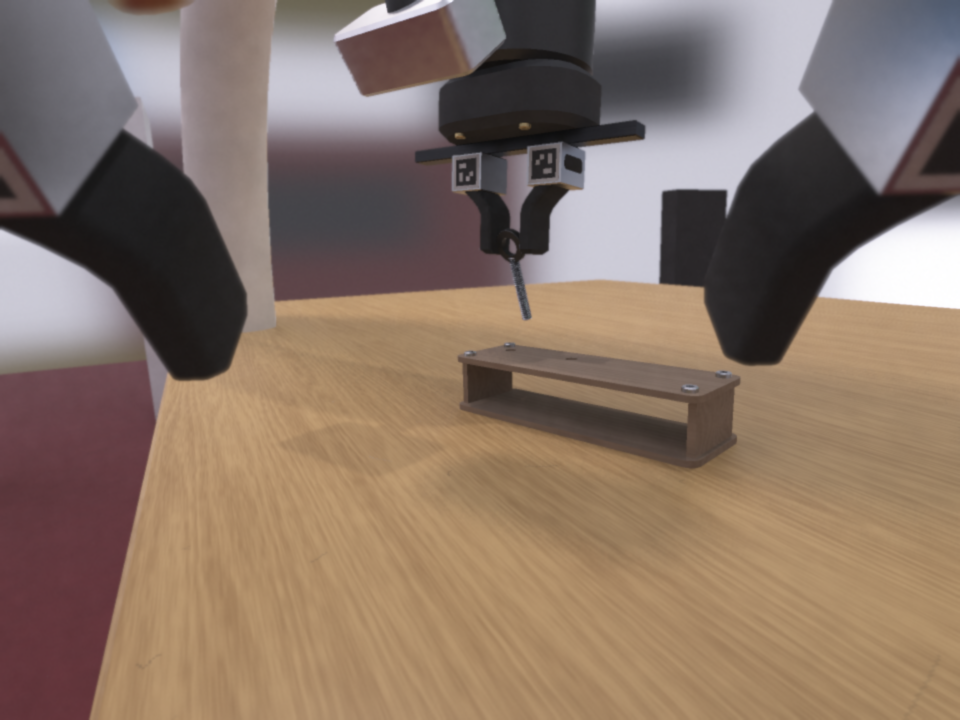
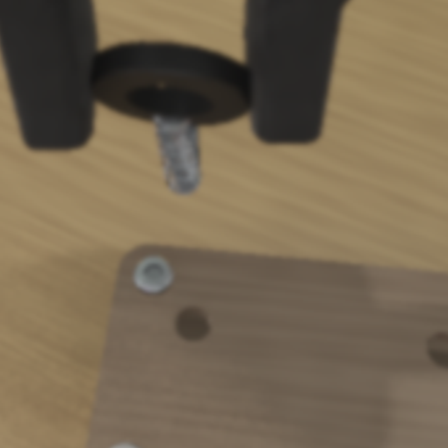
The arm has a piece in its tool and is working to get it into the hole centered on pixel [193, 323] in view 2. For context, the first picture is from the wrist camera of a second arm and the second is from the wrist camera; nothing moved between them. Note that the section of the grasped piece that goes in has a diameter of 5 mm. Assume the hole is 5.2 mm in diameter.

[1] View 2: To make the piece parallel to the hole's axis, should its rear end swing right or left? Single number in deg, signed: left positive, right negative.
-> -1
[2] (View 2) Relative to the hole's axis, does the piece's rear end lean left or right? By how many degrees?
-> 1 degree left
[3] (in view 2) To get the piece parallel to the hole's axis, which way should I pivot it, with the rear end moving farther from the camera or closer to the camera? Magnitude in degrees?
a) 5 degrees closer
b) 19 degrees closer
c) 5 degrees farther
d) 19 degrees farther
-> d
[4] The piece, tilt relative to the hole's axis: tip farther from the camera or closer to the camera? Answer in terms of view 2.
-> farther
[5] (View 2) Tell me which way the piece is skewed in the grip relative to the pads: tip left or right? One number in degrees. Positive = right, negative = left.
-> 2
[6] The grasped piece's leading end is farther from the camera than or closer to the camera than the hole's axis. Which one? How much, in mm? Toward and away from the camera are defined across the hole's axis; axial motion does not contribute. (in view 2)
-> 16.1 mm farther
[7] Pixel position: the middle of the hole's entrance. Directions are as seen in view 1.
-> x=510, y=350
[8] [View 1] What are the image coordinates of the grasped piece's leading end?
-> x=527, y=318
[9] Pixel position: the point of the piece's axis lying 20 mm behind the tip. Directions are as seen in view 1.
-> x=518, y=280
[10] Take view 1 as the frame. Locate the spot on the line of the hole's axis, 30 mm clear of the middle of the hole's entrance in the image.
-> x=509, y=286
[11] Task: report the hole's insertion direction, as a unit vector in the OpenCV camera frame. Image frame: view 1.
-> [0.03, 0.98, 0.20]
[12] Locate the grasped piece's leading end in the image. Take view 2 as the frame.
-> x=183, y=179
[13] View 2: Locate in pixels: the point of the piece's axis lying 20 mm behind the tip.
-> x=178, y=138
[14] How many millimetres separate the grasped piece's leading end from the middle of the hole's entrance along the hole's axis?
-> 13.0 mm
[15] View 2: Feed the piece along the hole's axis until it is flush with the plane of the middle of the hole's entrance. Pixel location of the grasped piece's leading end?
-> x=185, y=224
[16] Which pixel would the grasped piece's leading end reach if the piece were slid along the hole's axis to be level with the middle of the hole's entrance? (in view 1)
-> x=527, y=344
